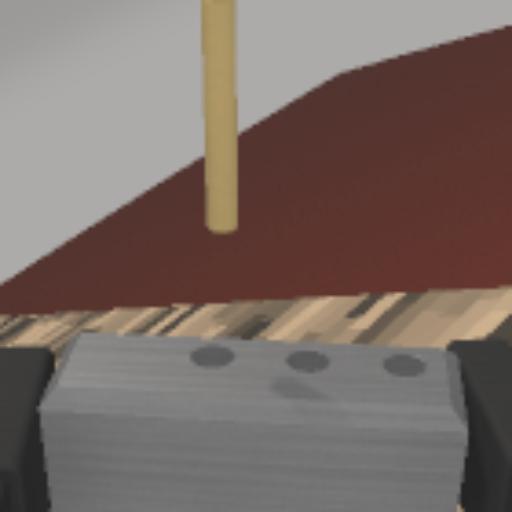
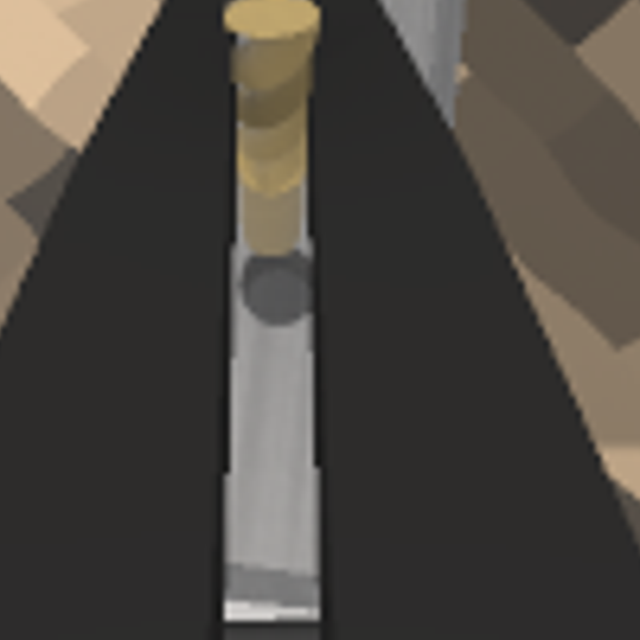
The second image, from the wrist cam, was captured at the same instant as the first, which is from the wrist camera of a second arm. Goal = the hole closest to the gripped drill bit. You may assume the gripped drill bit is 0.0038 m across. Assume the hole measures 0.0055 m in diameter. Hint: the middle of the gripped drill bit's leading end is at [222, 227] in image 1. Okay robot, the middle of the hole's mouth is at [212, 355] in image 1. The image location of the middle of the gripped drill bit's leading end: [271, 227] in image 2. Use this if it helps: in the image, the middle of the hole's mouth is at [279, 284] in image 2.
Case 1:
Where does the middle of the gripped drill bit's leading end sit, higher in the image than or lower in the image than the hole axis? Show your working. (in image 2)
Leading end at [271, 227], hole at [279, 284]
Gap along the axis ≈ 17.7 mm
Pushed straight in, it lands at [271, 260]
Its miss has a component of 23.7 px up in the image
Scale that way ≈ 14.6 px/mm
Offset = 23.7 / 14.6 = 1.6 mm
Final answer: higher
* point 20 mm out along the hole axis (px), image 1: [208, 212]
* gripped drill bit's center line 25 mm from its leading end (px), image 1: [218, 25]
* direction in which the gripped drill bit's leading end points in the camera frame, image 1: [0.03, 0.85, 0.52]
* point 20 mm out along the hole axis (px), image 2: [280, 248]
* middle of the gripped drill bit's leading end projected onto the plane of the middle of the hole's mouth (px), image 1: [225, 353]
